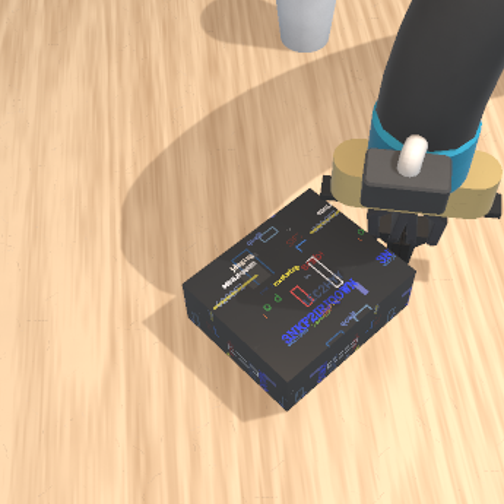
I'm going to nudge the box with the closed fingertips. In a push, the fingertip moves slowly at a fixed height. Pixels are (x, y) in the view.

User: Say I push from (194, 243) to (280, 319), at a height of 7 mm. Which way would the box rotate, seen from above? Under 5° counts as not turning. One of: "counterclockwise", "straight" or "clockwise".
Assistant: counterclockwise
